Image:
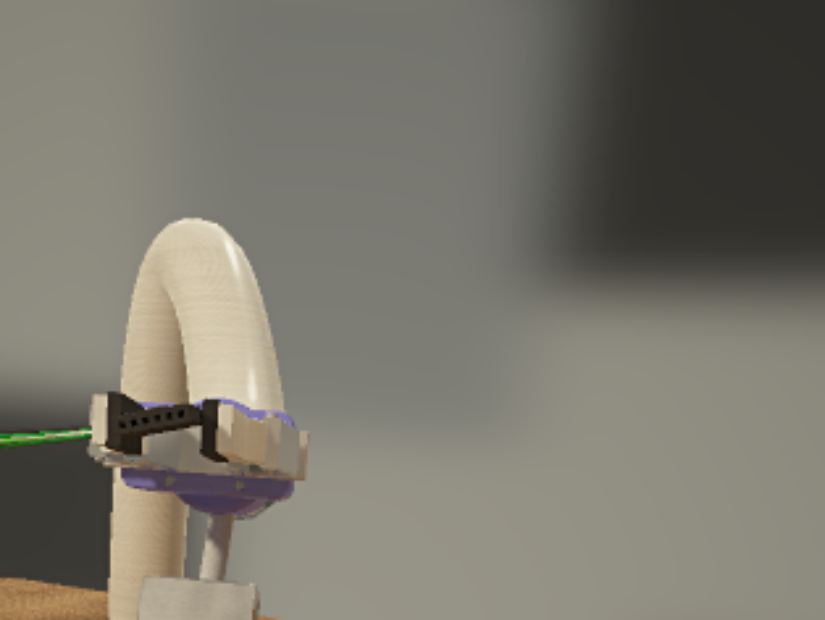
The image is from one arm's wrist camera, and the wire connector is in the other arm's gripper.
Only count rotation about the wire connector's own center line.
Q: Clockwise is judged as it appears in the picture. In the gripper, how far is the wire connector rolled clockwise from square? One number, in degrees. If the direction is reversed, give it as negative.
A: -14
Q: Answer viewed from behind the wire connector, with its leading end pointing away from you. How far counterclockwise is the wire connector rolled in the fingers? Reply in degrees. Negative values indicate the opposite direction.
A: -14
